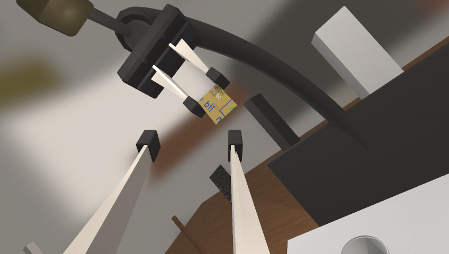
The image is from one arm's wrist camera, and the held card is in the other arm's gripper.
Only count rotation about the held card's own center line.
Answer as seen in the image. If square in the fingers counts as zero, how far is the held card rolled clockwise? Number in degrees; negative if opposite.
+4
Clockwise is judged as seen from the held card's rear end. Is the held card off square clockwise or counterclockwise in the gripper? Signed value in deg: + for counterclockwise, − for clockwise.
+4
